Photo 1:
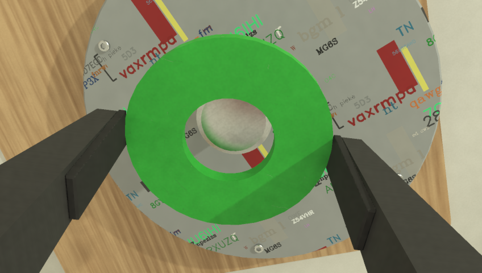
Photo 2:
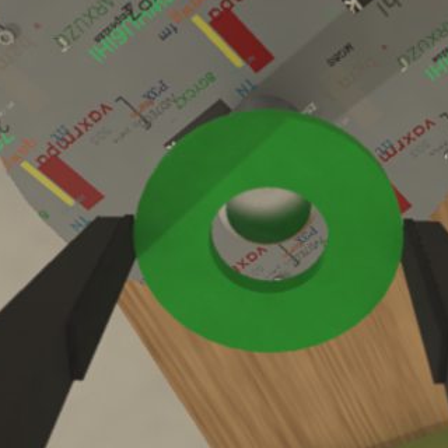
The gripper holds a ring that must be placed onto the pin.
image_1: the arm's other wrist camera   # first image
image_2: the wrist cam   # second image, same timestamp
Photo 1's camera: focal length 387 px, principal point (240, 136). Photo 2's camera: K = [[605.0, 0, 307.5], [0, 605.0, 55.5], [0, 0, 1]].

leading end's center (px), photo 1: (229, 135)
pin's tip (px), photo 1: (233, 121)
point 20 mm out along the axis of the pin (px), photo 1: (225, 144)
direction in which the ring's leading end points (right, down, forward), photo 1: [0.02, -0.44, 0.90]
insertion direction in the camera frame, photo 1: [0.09, -0.36, 0.93]
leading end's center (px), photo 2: (270, 230)
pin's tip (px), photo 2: (268, 208)
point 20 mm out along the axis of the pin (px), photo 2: (271, 261)
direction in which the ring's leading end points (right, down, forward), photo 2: [-0.02, -0.28, 0.96]
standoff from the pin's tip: 10.2 mm
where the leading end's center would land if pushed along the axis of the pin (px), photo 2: (268, 205)
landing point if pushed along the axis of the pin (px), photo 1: (233, 124)
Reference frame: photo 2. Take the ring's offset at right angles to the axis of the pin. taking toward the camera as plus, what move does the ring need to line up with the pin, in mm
-1.0 mm
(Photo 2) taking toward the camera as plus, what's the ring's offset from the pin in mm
+1.0 mm
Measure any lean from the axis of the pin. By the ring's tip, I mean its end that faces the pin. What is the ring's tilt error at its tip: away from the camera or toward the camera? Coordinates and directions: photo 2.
The tip is off by 4° away from the camera.
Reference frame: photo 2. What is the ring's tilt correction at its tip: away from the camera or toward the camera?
The tip needs 4° toward the camera.
